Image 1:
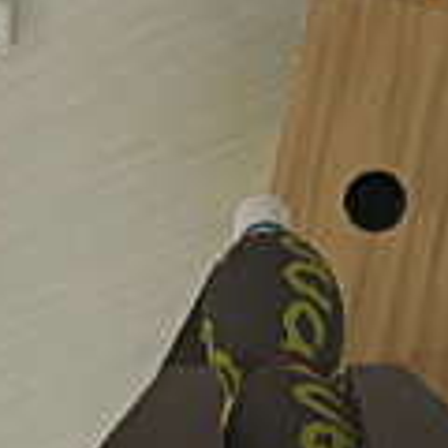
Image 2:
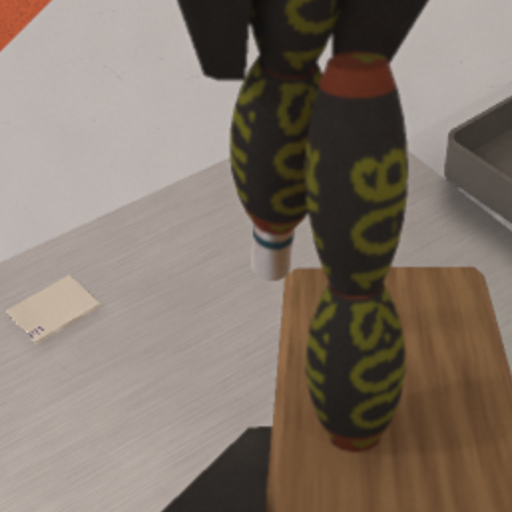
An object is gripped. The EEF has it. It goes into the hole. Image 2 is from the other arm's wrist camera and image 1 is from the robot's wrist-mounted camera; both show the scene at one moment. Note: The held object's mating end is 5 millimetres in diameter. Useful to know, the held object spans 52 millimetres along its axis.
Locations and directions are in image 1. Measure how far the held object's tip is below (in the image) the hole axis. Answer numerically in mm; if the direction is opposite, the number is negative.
0
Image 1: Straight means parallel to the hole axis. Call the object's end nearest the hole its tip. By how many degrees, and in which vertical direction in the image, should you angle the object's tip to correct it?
18° down
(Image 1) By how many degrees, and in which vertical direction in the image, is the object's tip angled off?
18° up
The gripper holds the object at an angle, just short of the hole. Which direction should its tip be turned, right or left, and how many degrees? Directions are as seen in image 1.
Right, 4 degrees
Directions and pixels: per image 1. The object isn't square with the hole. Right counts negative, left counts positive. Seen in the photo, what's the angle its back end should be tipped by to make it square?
4°
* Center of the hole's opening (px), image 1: [375, 201]
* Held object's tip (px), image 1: [262, 219]
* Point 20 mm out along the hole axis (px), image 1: [386, 229]
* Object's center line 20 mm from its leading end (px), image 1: [274, 327]
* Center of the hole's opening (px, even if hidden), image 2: [351, 334]
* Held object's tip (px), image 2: [270, 267]
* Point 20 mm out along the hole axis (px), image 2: [352, 200]
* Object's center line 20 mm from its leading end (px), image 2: [281, 138]
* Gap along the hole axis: 12 mm
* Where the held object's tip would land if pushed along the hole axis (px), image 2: [276, 345]
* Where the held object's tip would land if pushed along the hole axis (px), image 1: [264, 203]
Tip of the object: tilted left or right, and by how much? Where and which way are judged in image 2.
Left by 7°
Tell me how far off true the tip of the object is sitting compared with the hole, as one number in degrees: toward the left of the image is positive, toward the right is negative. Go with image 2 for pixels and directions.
7°
